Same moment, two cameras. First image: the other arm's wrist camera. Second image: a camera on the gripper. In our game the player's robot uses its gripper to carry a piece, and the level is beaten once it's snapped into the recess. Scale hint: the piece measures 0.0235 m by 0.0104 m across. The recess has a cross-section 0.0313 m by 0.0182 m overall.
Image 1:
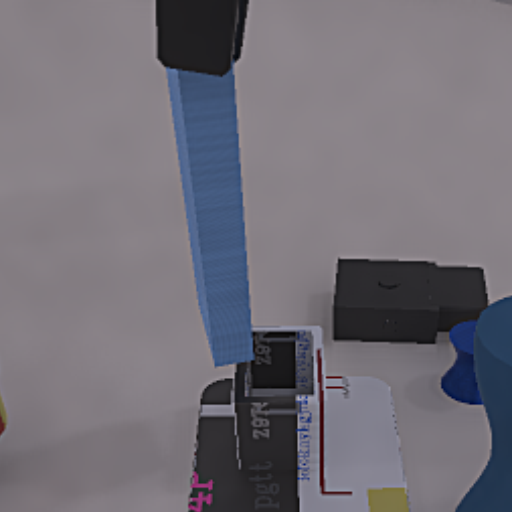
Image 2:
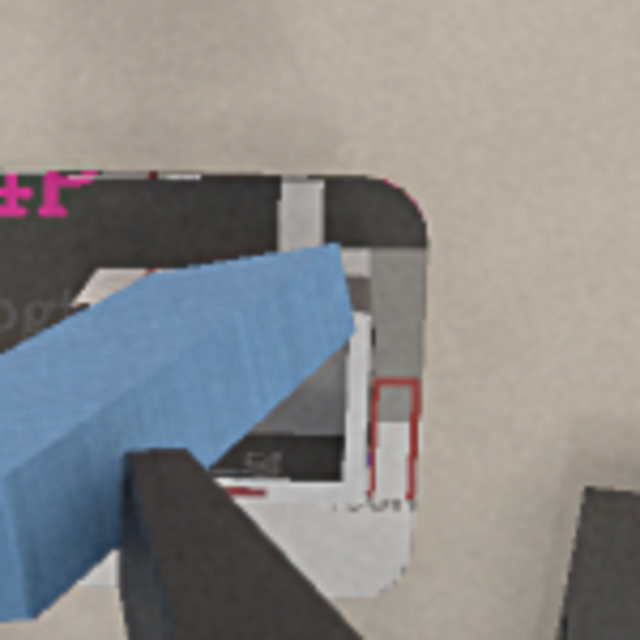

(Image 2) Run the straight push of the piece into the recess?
Not yet. Tilt the piece's rear end 14.1 degrees right, pivoting on its tip. Twist it 13.2 degrees clockwise, as seen from its rear end. Shift the piece 4 mm left and 15 mm down in the image. Then guide it straight in.
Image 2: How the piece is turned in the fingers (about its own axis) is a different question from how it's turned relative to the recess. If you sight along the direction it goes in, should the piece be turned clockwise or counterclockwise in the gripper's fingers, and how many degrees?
Clockwise, 13.5 degrees
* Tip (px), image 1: (225, 332)
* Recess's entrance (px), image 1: (280, 361)
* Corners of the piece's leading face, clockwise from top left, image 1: (198, 305), (235, 299), (254, 361), (215, 368)
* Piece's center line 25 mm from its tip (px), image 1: (218, 261)
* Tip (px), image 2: (251, 302)
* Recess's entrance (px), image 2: (217, 406)
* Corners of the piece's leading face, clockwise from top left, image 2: (149, 273), (339, 242), (356, 331), (167, 359)
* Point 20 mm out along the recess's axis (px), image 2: (203, 454)
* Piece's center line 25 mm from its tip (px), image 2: (179, 352)
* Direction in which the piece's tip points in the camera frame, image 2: [0.44, -0.14, 0.89]
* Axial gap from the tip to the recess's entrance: 7 mm
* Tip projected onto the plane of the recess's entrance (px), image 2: (254, 290)
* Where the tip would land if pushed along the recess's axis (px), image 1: (227, 354)
